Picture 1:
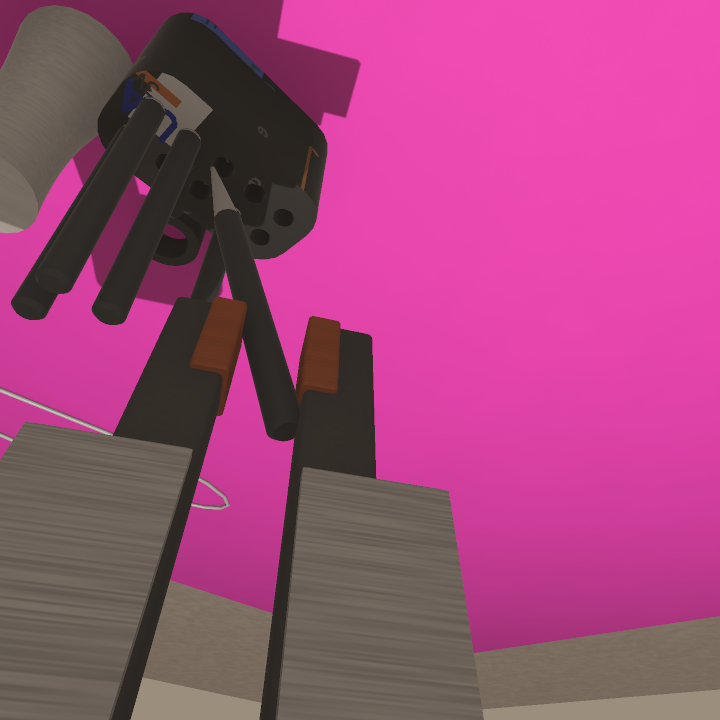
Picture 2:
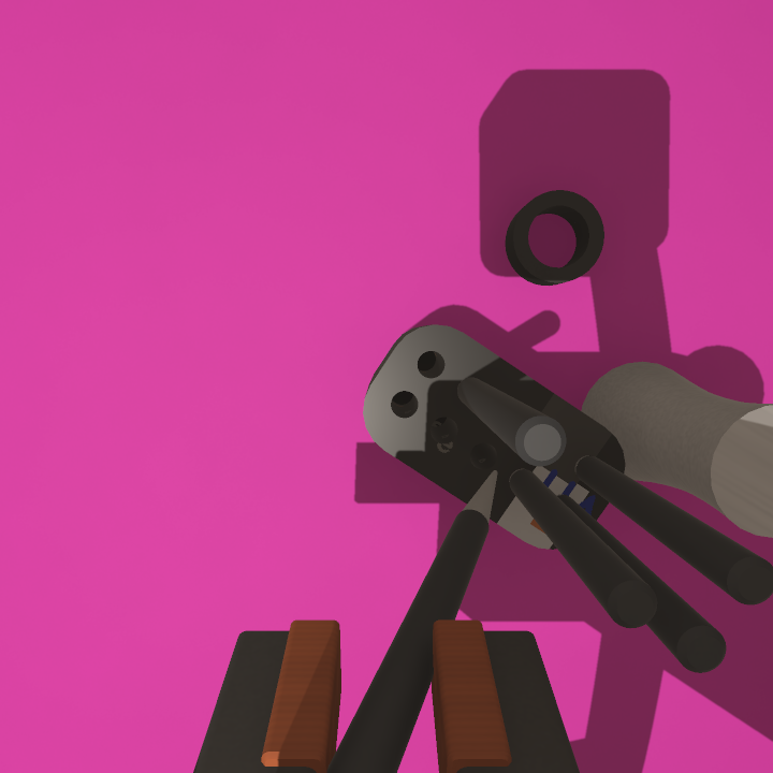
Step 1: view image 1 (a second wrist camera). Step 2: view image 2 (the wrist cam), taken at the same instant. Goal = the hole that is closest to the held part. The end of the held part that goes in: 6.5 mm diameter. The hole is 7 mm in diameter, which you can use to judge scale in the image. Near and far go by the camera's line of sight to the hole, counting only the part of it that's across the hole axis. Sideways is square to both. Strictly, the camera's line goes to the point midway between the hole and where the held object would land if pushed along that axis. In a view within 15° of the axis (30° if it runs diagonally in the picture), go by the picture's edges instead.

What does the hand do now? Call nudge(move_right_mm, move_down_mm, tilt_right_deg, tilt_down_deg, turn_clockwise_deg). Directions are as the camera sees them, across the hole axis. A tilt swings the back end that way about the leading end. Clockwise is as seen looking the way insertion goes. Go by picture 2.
nudge(-2.0, -2.9, 19, -9, 0)
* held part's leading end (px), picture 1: x=212, y=168
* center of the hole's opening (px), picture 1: x=223, y=167
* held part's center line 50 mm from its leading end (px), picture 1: x=240, y=266
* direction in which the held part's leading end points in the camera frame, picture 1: [-0.30, -0.69, 0.66]
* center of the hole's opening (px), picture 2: x=483, y=456
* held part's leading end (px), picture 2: x=495, y=472
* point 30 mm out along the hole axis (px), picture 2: x=506, y=485
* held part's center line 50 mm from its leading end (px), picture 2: x=448, y=577
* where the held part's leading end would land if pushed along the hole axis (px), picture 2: x=491, y=467
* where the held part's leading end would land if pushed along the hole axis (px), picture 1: x=216, y=157
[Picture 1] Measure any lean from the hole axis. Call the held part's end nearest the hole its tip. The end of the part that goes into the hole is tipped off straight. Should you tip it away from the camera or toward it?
toward
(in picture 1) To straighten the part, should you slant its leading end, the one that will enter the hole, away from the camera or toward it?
toward
